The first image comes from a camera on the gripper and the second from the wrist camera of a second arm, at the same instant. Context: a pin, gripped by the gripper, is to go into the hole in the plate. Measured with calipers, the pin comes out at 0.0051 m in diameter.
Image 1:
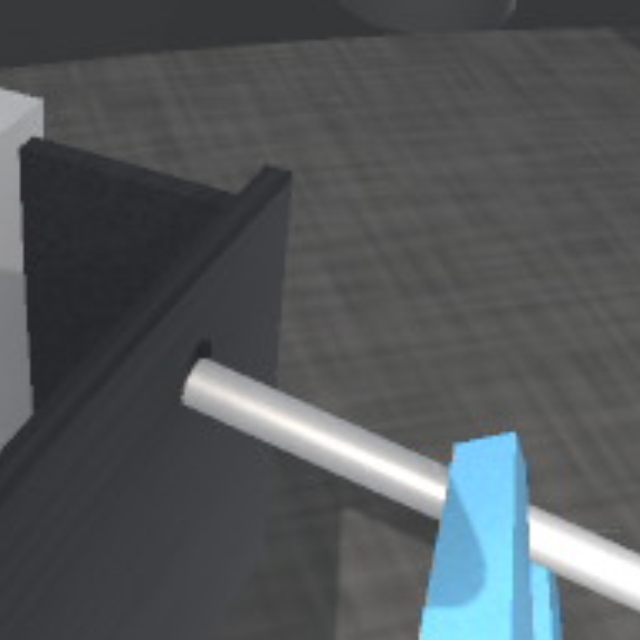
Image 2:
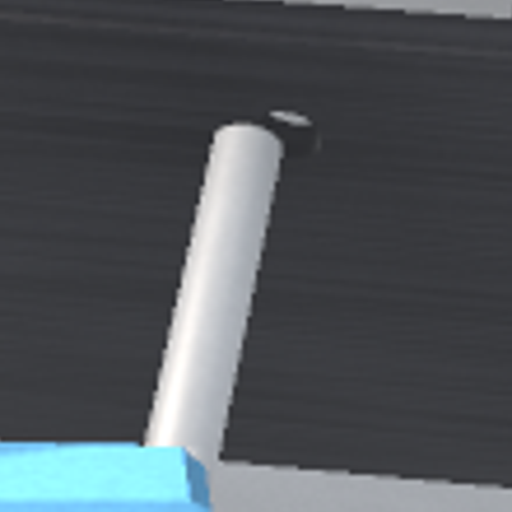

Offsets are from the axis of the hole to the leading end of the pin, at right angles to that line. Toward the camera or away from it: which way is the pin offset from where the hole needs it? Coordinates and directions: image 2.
Away
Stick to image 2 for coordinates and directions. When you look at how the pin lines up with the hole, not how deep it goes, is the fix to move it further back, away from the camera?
No
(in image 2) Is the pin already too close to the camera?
No
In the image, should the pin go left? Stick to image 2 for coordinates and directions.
No
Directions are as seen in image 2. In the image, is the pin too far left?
Yes
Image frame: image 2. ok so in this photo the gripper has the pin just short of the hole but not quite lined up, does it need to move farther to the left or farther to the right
farther to the right
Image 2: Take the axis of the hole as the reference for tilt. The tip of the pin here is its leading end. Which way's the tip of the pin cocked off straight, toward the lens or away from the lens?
Toward
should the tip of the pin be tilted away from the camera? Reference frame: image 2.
yes
